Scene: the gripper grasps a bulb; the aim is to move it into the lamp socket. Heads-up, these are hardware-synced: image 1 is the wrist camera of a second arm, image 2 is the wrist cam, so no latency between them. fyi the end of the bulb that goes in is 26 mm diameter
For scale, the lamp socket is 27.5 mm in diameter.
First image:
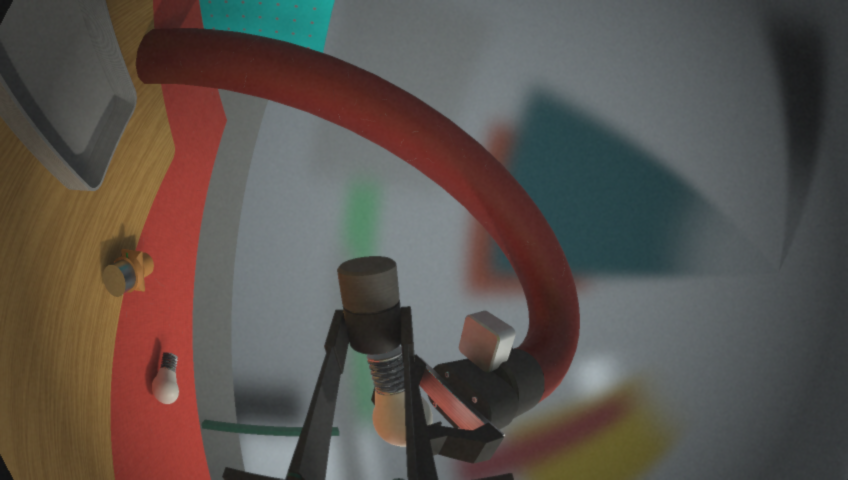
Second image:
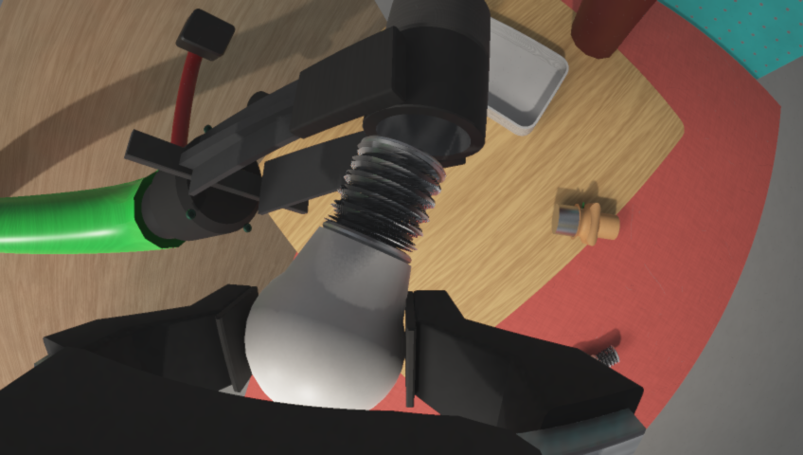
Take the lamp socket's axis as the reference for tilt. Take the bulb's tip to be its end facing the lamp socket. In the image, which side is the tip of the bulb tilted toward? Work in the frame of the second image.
Right
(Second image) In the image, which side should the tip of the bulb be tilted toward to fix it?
Left
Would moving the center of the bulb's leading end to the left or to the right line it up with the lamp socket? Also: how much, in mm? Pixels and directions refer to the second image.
right, 4 mm
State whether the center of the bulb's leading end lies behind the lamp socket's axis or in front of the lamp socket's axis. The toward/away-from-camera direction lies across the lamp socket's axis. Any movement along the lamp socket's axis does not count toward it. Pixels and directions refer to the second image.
in front
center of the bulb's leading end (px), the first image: (384, 352)
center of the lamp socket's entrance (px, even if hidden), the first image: (376, 340)
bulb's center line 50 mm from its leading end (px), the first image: (401, 414)
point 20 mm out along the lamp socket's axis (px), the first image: (380, 364)
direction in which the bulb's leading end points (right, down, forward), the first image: [-0.19, -0.98, -0.01]
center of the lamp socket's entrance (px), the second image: (423, 137)
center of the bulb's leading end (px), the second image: (404, 158)
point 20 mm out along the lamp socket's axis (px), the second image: (413, 204)
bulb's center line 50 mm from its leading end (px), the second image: (330, 330)
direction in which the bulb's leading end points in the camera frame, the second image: [0.39, -0.91, 0.13]
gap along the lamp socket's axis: 8 mm
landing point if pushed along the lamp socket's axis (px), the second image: (408, 131)
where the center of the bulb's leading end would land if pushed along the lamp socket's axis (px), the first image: (383, 341)
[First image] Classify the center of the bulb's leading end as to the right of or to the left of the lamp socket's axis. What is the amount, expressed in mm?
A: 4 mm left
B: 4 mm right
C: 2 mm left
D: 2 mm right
B
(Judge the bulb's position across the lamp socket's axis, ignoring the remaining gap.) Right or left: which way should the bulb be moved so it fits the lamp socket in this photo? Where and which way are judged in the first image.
left
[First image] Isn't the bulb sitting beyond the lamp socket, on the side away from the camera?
No
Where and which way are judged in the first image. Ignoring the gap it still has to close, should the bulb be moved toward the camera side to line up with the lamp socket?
No
